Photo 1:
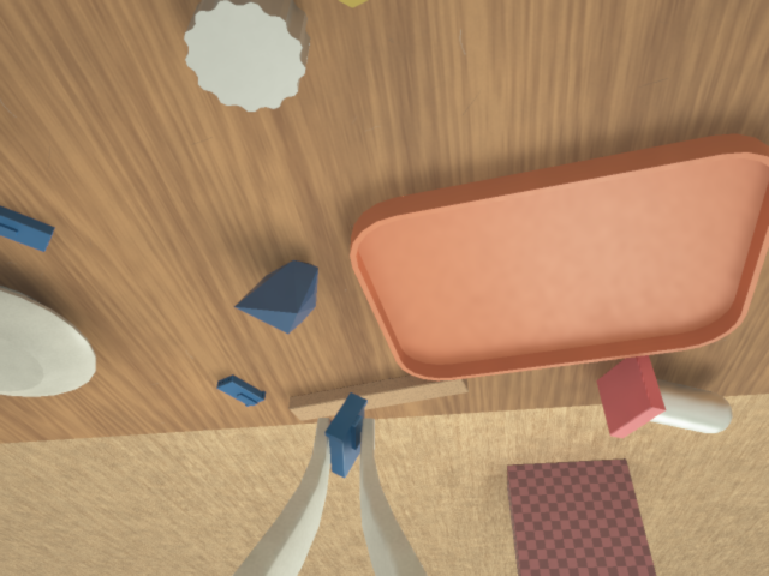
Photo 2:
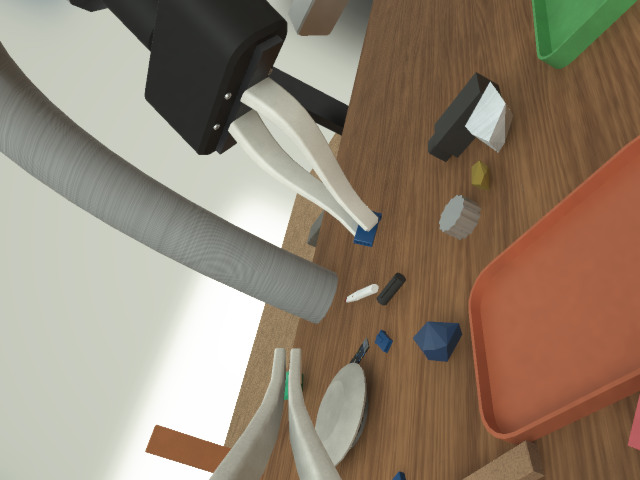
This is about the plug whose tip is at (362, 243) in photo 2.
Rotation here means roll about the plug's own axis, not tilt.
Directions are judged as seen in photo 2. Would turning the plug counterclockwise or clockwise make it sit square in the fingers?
Clockwise

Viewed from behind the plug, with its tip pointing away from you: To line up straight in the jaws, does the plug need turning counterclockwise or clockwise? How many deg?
27 degrees counterclockwise

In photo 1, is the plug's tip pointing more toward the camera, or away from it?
Away
